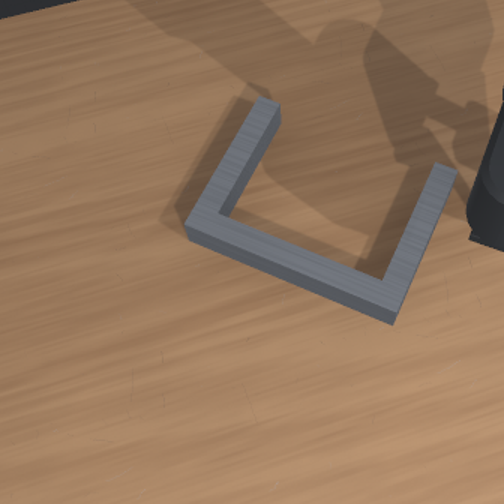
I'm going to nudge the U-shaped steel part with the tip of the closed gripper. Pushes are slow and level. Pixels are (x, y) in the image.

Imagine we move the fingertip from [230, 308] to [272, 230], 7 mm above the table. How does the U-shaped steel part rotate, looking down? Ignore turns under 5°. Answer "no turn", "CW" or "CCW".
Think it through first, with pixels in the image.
In the image, it goes mostly up.
The center of mass is at [313, 225].
The push's line passes left of the center of mass.
Pushing up, left of the center of mass, turns it clockwise.
Answer: CW
